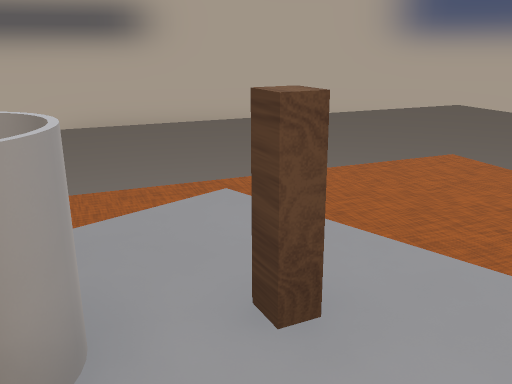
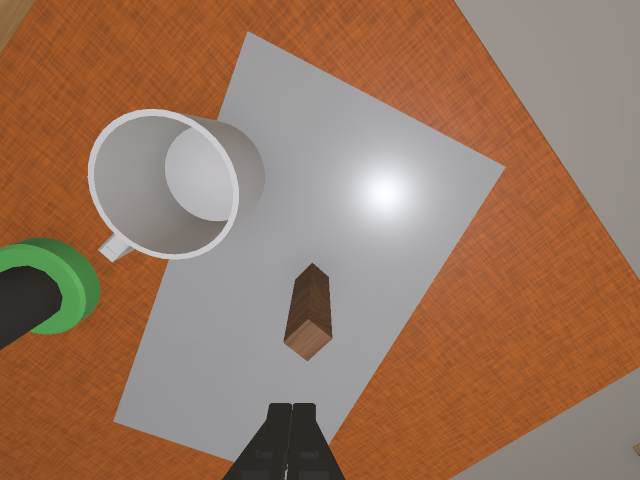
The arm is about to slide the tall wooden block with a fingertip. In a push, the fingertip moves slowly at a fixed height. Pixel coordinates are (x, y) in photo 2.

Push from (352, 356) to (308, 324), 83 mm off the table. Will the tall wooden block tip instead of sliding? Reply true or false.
true
